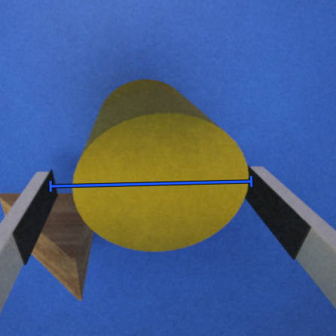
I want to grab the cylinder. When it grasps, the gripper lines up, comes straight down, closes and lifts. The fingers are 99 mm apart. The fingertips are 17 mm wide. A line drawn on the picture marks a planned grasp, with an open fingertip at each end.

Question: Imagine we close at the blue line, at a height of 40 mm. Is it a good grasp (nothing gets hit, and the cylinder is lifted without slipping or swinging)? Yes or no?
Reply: Yes
